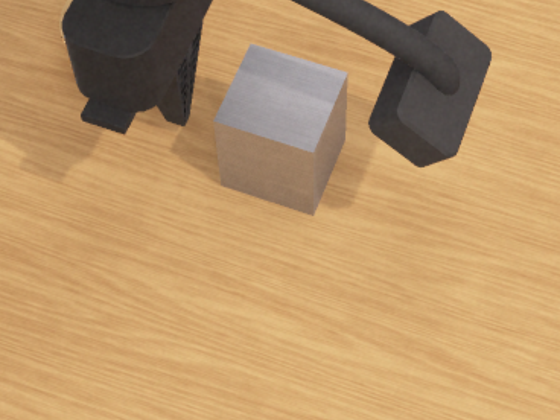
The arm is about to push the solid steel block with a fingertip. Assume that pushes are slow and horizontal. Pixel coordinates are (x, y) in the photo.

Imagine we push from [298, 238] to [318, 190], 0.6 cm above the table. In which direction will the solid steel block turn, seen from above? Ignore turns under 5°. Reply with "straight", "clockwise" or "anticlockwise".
anticlockwise
